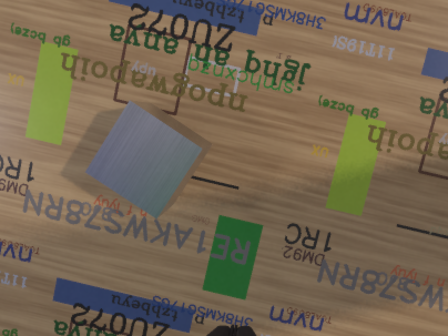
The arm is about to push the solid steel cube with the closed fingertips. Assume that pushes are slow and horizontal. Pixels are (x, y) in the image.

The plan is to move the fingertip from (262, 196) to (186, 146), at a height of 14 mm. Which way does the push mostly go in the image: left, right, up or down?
left

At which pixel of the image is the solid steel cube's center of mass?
(153, 157)

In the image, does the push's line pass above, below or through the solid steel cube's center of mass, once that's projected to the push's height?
Above it

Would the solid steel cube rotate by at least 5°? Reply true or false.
true
